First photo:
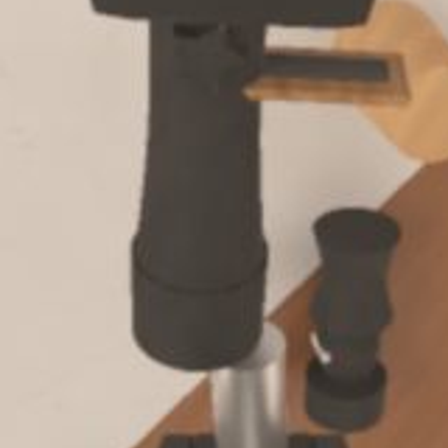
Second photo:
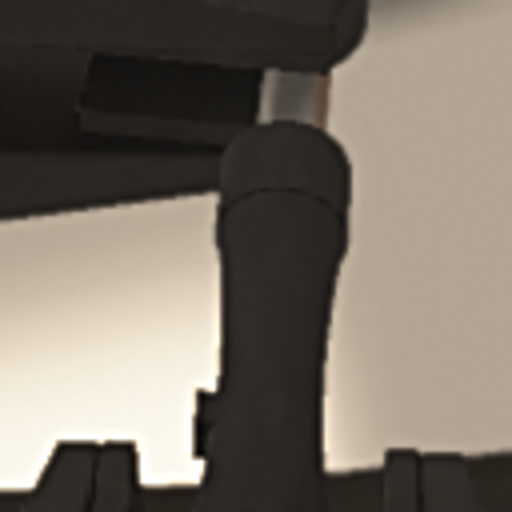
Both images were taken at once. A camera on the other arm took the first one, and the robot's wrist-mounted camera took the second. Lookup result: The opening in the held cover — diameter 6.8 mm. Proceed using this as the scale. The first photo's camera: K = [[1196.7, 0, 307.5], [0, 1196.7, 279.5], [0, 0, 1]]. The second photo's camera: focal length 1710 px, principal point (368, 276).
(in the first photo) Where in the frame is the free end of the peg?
(247, 344)

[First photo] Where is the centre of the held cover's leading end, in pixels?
(197, 328)

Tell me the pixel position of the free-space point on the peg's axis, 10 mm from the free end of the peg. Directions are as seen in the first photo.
(242, 254)

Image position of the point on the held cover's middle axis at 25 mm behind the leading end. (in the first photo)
(206, 68)

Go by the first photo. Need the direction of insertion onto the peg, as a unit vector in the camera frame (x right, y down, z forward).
[0.00, 0.75, 0.66]

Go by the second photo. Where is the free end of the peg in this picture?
(285, 195)

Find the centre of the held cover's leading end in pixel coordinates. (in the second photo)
(286, 169)

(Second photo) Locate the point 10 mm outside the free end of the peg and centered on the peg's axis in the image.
(278, 266)

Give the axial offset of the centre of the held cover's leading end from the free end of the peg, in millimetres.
2 mm

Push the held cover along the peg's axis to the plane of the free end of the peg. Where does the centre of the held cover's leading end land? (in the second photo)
(288, 156)

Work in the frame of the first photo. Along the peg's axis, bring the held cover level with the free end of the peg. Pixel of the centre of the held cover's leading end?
(198, 344)

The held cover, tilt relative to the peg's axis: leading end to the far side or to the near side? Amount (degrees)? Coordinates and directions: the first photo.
near side, 1°

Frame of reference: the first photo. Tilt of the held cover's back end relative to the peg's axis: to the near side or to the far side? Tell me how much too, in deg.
far side, 1°

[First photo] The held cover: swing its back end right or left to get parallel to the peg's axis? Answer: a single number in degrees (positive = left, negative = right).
5

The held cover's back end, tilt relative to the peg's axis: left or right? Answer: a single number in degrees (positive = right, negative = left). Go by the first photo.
5

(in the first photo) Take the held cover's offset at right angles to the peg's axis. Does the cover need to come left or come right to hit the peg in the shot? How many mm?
Right, 4 mm

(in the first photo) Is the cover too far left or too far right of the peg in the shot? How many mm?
Left, 4 mm

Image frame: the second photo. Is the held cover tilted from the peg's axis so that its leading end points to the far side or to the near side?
near side

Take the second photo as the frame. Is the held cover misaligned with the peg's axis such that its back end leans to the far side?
yes

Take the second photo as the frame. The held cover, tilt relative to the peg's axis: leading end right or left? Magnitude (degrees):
left, 1°
